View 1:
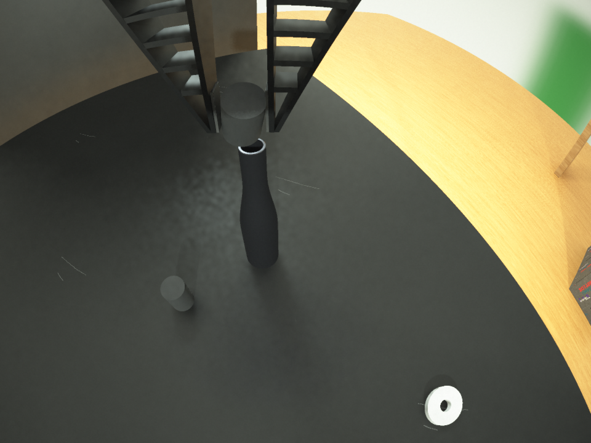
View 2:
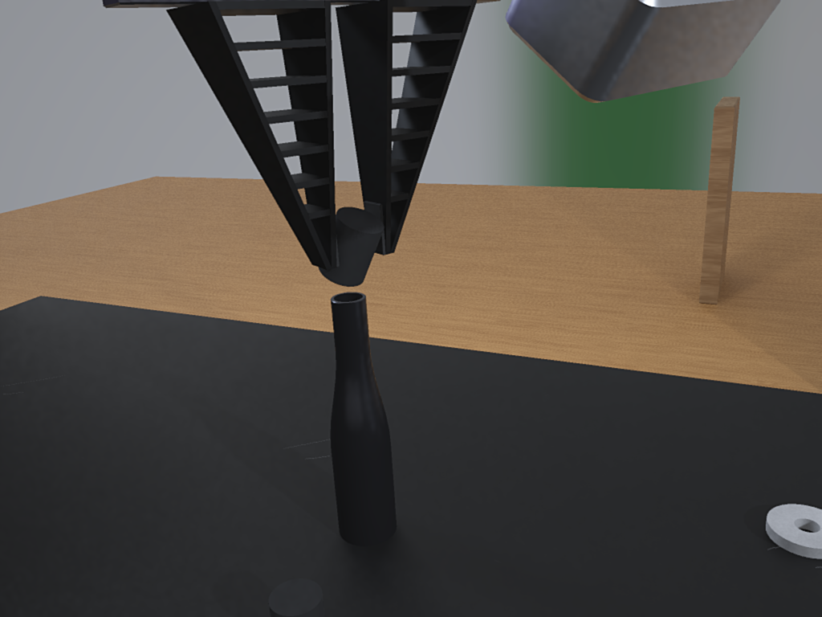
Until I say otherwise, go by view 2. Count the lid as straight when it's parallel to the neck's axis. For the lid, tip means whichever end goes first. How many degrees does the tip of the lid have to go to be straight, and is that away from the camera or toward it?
16°, toward the camera
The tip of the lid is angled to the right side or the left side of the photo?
It is angled to the left side.
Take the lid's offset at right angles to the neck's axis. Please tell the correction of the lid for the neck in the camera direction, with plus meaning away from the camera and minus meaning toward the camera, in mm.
+3.5 mm
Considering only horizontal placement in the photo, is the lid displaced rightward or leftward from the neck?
It's displaced leftward.
